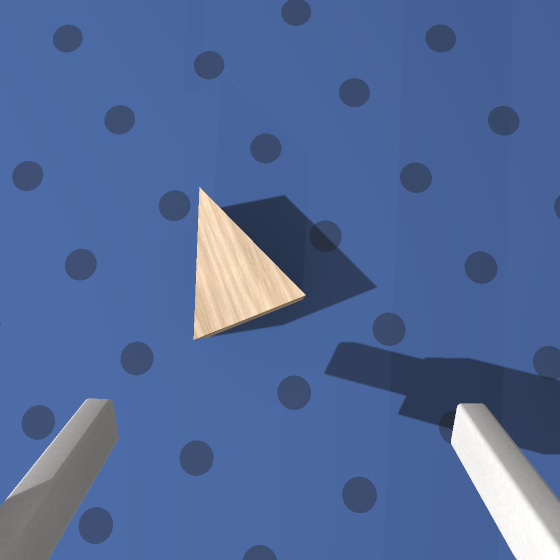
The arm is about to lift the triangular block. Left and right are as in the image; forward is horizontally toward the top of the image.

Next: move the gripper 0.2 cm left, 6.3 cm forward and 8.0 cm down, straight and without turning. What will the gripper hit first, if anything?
The table

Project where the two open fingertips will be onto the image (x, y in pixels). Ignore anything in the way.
(189, 246) and (372, 248)

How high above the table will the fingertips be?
-1.7 cm

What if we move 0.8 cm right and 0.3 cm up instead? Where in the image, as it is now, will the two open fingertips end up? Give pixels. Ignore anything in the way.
(140, 422) and (488, 427)

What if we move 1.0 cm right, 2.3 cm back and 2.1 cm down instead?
(174, 479) and (462, 483)

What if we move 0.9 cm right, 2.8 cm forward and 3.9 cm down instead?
(188, 317) and (428, 319)

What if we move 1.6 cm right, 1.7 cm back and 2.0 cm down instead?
(192, 459) and (481, 463)

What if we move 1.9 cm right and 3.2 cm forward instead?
(188, 300) and (515, 303)
